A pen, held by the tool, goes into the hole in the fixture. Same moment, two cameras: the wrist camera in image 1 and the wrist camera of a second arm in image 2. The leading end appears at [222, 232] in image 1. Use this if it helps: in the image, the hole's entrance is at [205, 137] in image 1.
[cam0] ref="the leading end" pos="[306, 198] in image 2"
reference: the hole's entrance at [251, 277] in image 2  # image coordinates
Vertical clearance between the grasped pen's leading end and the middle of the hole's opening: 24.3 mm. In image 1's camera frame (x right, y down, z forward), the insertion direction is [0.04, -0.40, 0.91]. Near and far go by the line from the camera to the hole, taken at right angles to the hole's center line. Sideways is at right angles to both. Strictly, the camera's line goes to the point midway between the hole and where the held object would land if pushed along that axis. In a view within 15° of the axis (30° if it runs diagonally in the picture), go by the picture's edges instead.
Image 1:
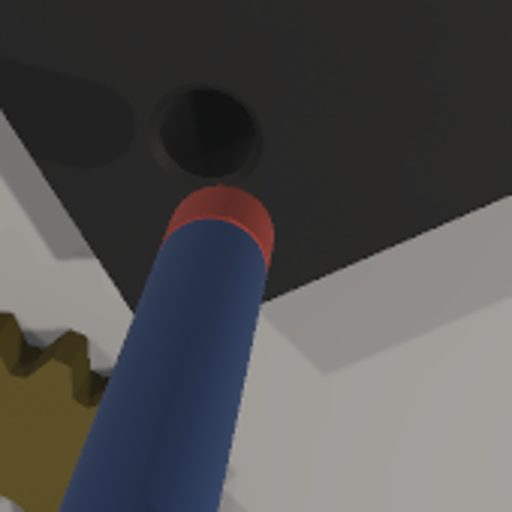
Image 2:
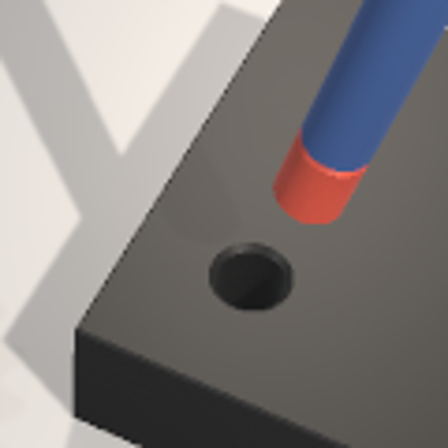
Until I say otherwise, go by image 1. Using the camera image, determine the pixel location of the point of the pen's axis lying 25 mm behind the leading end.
[196, 320]
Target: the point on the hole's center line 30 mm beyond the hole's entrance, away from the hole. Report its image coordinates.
[133, 263]
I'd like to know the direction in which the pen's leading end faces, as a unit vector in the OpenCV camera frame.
[-0.10, -0.26, 0.96]
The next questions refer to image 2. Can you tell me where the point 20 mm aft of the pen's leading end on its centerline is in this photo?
[361, 96]
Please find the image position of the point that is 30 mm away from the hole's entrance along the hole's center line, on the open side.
[273, 136]
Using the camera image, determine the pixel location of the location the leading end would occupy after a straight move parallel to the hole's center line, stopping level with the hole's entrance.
[285, 307]
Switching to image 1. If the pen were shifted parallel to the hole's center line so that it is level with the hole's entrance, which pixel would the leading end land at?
[271, 133]
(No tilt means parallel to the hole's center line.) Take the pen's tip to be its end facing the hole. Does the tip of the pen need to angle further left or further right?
Further right
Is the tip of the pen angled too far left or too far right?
Too far left
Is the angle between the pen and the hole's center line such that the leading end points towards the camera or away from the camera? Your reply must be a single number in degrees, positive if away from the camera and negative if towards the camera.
11
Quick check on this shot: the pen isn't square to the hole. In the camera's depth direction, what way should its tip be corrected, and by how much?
Toward the camera, 11°
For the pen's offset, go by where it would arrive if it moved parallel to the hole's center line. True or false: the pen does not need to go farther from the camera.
False
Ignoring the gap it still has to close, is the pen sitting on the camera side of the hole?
Yes
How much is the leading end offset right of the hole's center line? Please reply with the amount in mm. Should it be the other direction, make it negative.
5.8
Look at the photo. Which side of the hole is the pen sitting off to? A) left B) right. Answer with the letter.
B
